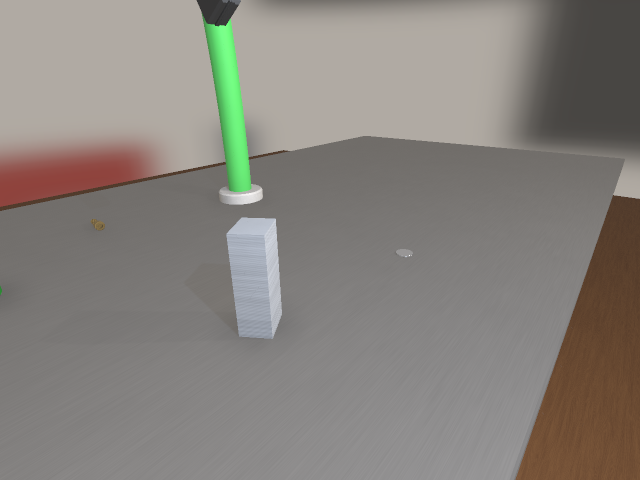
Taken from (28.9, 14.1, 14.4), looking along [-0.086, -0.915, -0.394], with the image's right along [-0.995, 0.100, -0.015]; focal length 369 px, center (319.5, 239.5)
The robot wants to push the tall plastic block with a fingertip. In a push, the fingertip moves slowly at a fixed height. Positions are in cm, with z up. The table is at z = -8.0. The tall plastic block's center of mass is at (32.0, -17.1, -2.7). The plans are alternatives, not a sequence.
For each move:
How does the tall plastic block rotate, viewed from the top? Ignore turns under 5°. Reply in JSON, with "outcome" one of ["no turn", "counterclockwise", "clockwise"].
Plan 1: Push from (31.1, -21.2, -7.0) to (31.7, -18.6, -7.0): {"outcome": "no turn"}
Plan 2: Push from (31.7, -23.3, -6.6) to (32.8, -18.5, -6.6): {"outcome": "counterclockwise"}
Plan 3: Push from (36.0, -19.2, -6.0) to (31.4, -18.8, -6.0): {"outcome": "clockwise"}
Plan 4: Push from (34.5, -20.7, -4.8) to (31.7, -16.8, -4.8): {"outcome": "clockwise"}
